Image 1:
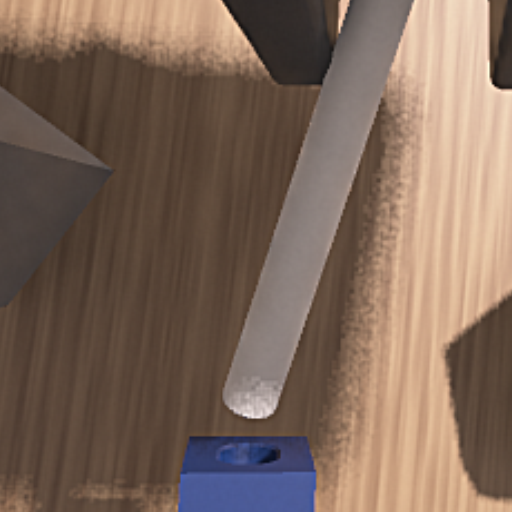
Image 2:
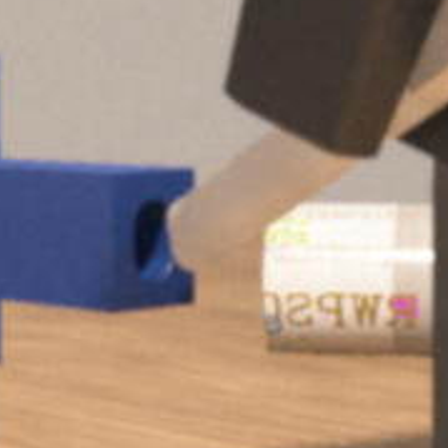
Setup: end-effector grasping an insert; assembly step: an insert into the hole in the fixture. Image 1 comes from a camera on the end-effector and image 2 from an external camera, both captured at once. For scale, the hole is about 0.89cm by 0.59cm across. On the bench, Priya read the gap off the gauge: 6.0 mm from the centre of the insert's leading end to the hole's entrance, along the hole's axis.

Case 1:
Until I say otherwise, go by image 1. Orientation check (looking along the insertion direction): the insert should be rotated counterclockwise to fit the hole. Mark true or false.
True
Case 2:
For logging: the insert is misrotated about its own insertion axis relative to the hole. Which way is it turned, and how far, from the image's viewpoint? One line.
clockwise 9.0 degrees
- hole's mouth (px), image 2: (154, 240)
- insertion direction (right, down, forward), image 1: [-0.02, 0.99, -0.16]
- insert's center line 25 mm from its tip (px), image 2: (303, 153)
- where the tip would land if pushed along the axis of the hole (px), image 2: (154, 233)
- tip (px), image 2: (191, 236)
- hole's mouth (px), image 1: (248, 453)
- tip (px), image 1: (251, 394)
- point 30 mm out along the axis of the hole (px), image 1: (262, 161)
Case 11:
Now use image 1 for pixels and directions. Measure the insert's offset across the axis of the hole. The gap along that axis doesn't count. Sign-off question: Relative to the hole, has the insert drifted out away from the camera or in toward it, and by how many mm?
In toward the camera, 0.7 mm
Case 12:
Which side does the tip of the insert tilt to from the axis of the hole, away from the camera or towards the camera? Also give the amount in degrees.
24.8° away
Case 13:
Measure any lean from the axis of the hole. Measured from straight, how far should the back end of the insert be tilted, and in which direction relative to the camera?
24.8°, away from the camera
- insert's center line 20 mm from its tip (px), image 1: (308, 224)
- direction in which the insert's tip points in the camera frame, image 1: [-0.31, 0.92, 0.23]
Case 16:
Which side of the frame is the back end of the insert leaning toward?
Right
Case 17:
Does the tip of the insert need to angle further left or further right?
Further right
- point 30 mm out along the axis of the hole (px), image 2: (357, 257)
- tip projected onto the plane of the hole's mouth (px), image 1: (248, 454)
